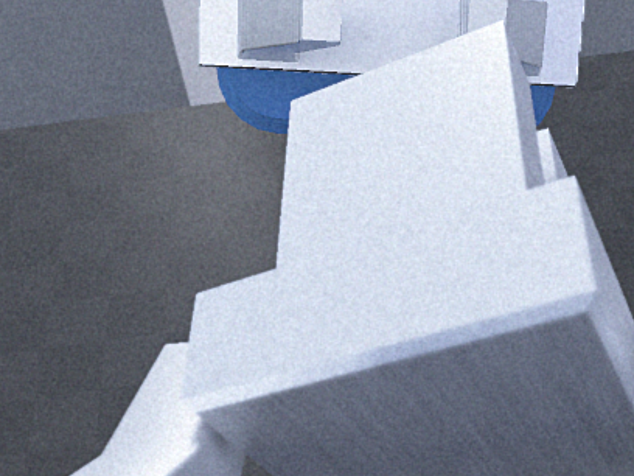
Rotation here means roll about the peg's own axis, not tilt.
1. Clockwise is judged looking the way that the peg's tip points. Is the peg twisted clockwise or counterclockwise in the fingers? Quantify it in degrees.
19° counterclockwise
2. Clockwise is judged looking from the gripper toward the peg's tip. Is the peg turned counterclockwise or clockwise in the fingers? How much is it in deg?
19° counterclockwise
